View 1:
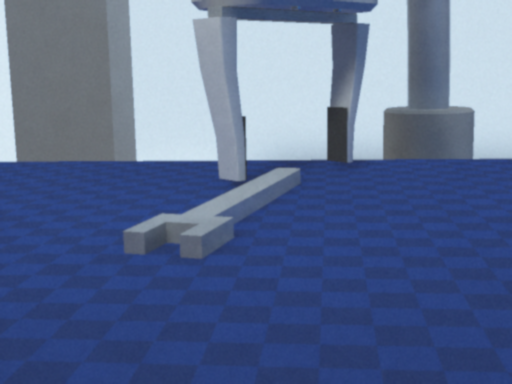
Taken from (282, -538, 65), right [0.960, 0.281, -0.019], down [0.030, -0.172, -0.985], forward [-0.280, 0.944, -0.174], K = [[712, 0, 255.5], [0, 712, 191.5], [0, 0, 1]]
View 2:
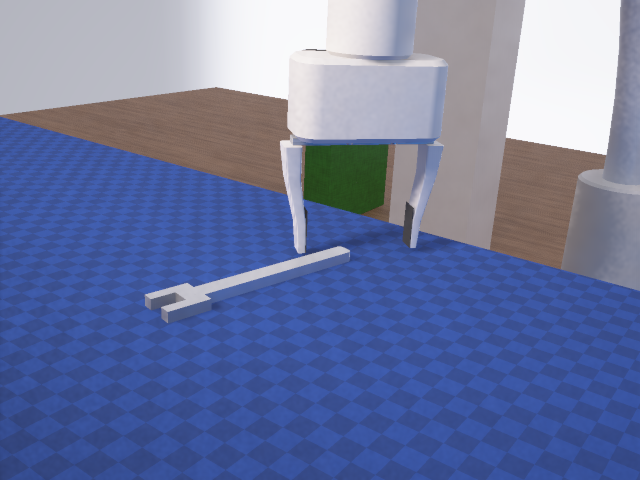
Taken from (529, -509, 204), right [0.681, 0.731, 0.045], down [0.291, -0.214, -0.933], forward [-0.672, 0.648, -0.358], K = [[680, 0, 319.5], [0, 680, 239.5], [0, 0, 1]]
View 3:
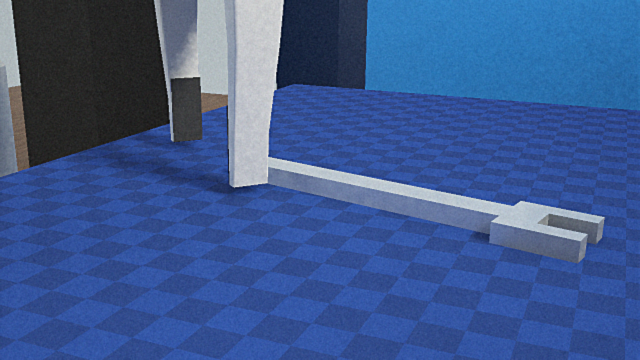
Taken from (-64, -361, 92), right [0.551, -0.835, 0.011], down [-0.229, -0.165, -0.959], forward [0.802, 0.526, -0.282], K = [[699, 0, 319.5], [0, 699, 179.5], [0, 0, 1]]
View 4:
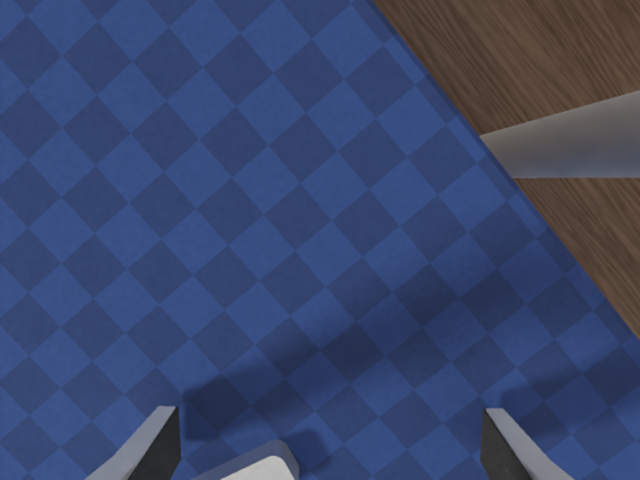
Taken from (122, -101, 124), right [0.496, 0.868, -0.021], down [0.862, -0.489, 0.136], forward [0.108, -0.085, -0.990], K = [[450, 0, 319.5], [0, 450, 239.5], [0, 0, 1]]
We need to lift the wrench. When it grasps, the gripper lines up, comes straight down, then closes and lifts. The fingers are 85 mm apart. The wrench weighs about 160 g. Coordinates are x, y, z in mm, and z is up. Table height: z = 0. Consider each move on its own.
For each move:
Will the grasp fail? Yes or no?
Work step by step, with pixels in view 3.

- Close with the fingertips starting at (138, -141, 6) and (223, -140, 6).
Open fingertips: (151, 179) and (268, 142)
Their height above the table: 6 mm
Way in: clear.
Between the pads: nothing. They close 2 mm to the side of it.
Answer: Yes

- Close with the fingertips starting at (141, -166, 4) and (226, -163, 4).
Open fingertips: (197, 193) and (307, 152)
Their height above the table: 4 mm
Way in: clear.
The fingers overlap it by 4 mm from their tips.
Width at the pads: 13 mm
Once gripped, the pads press on it head-on.
Weight: about 160 g
Center of mass: (405, 199), 76 mm horizontally from the middle of where it's gripped
The pads can hold that.
Answer: No

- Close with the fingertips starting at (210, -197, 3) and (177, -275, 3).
Open fingertips: (346, 170) and (479, 221)
Their height above the table: 3 mm
Way in: a finger hits the wrench at (495, 207).
Answer: Yes
